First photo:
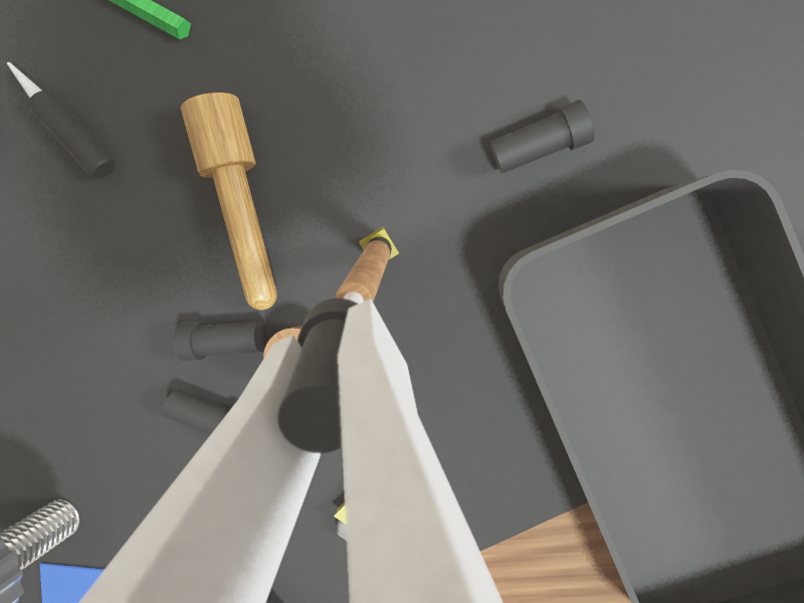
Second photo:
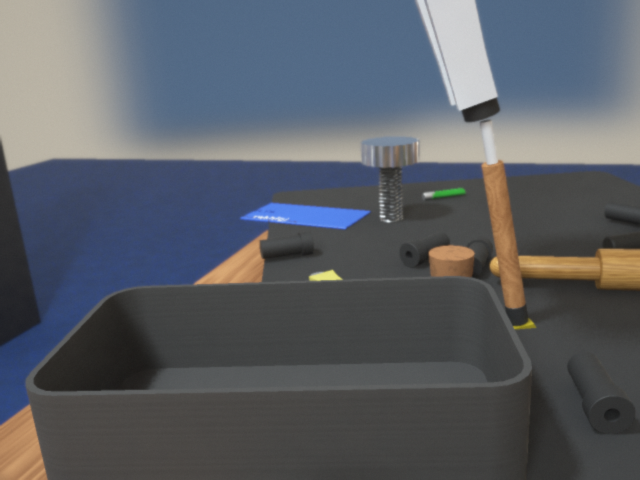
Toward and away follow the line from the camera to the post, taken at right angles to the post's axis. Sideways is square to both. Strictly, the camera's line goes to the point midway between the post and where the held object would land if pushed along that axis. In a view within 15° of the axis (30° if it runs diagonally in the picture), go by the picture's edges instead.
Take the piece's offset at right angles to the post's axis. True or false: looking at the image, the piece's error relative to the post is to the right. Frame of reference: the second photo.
False

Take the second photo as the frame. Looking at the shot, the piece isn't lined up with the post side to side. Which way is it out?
Left

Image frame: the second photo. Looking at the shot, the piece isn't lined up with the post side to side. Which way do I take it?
Right

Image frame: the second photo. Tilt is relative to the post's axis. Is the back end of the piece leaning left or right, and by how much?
Left, 7°

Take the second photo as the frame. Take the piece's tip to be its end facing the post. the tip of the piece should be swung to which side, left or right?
left

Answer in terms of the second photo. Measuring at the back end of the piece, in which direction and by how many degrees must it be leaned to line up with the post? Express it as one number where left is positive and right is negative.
-7°
